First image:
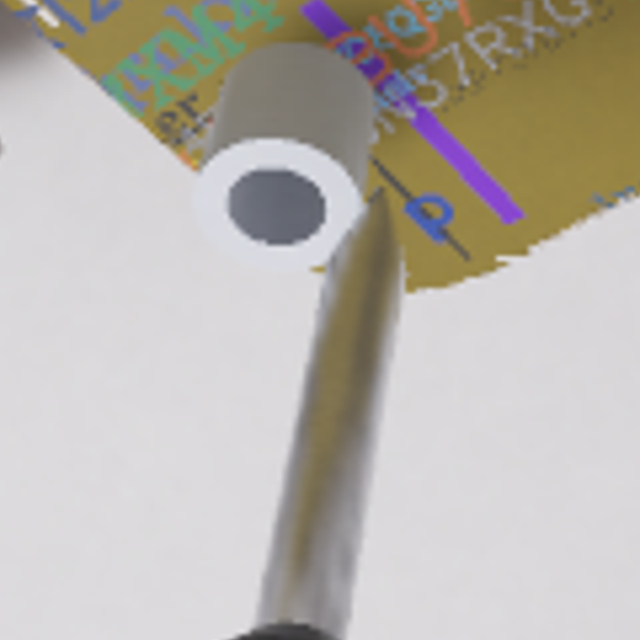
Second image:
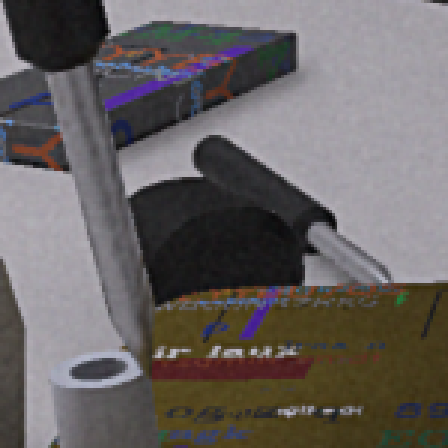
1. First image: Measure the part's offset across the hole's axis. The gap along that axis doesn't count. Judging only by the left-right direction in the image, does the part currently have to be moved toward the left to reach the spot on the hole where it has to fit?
Yes
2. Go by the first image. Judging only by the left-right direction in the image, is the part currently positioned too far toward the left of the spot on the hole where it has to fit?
No
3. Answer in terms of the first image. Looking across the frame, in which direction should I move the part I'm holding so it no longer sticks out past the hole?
To the left.
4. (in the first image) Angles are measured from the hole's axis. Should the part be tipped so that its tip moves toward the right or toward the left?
Its tip should move toward the left.
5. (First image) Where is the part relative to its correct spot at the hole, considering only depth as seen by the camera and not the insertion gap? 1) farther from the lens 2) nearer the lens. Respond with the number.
2
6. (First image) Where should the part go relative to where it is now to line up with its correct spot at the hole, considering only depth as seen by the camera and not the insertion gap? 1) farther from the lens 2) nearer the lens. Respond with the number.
1
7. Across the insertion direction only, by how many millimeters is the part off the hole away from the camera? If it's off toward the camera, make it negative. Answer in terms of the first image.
-2.7 mm
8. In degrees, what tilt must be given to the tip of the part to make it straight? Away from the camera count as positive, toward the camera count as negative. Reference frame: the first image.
+6.3°
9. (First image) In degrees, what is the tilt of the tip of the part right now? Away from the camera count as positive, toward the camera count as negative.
-6.3°
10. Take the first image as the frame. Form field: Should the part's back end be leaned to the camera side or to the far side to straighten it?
The back end should be leaned 6.3° to the camera side.
